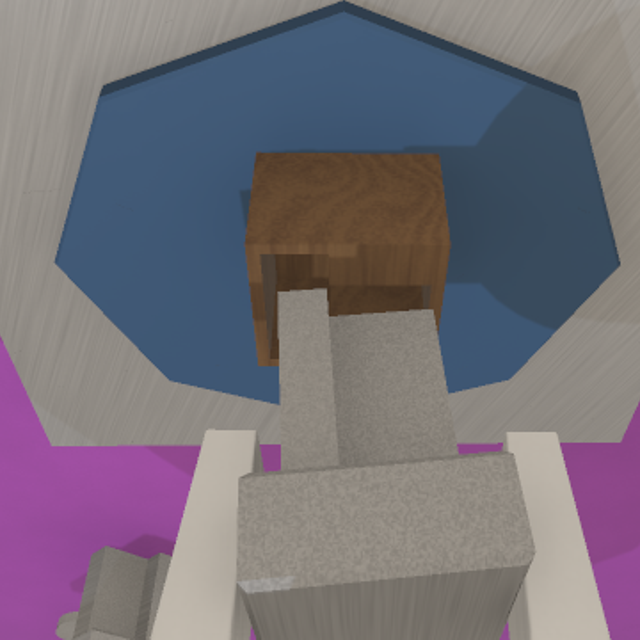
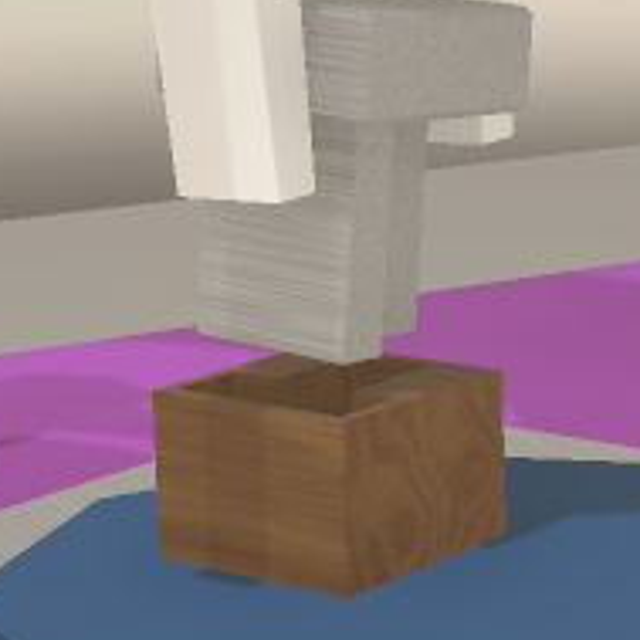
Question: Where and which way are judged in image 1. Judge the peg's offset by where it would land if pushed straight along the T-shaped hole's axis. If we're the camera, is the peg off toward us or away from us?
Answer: toward us
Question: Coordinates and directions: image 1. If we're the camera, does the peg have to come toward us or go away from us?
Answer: away from us
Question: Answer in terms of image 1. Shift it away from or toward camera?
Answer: Away
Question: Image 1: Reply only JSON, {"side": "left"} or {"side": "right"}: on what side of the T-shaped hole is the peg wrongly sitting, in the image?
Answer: {"side": "right"}
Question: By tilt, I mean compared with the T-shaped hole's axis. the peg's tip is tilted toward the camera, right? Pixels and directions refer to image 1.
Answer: yes
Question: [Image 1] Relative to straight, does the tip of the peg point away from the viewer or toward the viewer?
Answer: toward
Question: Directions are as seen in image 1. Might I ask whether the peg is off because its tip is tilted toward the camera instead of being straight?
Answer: Yes
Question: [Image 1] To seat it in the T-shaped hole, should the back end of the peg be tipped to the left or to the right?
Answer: left
